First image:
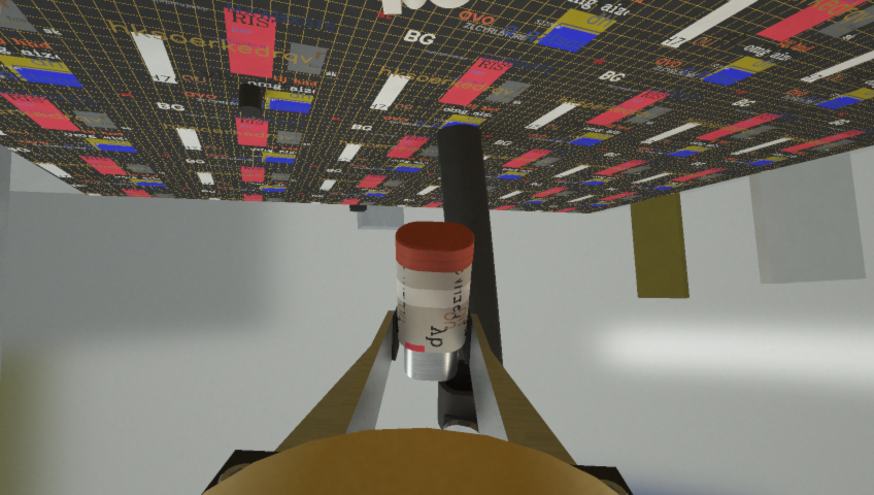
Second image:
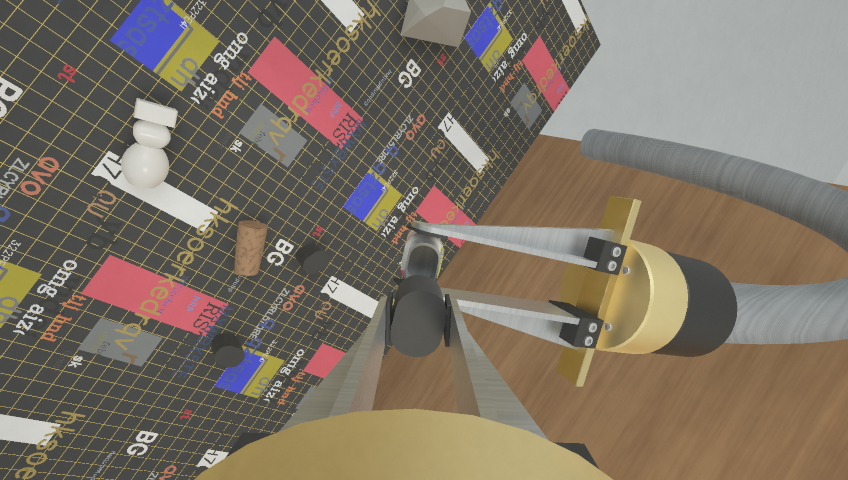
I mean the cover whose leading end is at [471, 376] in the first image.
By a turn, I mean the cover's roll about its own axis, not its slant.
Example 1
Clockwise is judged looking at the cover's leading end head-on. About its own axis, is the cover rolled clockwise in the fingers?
No

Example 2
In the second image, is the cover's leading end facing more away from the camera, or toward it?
Away

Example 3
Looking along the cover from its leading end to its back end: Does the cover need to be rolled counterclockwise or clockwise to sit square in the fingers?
Clockwise

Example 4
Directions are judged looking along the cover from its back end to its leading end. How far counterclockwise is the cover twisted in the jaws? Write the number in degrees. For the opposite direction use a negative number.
-11
